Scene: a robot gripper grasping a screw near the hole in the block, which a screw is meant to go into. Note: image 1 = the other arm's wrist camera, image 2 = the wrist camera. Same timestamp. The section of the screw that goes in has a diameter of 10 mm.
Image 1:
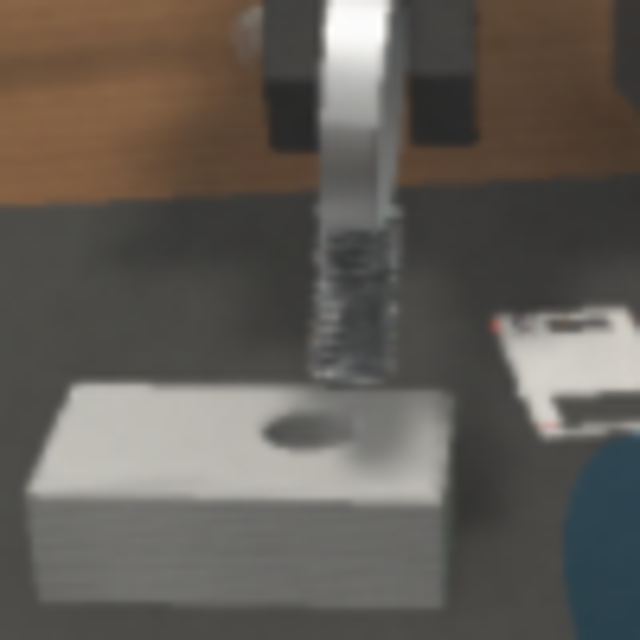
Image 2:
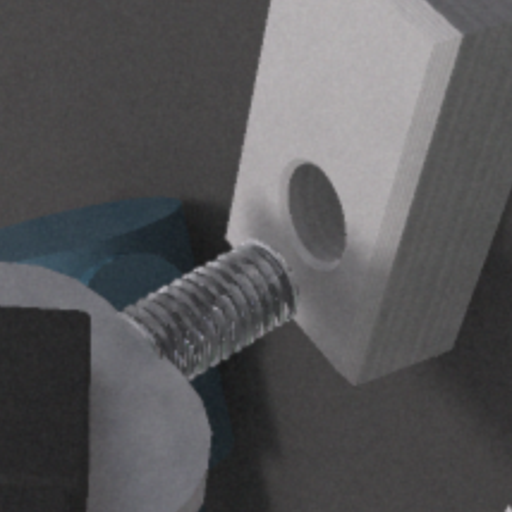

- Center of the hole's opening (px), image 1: (308, 426)
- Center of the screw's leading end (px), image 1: (351, 371)
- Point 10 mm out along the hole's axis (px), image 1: (305, 346)
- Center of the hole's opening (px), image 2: (311, 215)
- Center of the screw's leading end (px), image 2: (270, 279)
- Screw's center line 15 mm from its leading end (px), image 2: (162, 341)
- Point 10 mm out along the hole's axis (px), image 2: (232, 241)
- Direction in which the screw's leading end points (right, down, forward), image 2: [0.79, -0.48, 0.39]
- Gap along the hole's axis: 5.9 mm
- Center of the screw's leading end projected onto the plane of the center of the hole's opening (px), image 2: (316, 263)
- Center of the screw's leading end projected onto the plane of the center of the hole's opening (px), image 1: (353, 417)

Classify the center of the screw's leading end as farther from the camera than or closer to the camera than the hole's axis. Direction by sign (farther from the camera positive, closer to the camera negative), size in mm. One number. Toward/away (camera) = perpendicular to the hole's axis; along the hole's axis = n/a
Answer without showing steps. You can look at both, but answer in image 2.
+2.1

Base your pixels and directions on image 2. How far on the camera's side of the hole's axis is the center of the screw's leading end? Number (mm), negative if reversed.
-2.1

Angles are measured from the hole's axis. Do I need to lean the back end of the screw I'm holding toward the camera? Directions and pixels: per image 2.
No.

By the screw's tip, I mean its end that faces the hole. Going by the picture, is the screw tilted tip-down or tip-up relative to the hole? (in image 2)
tip-up

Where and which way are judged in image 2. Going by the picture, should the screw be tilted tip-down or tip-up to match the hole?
tip-down

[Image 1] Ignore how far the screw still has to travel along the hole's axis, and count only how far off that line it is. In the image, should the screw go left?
Yes

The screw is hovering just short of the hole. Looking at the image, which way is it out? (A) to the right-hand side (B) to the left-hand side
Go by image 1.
A
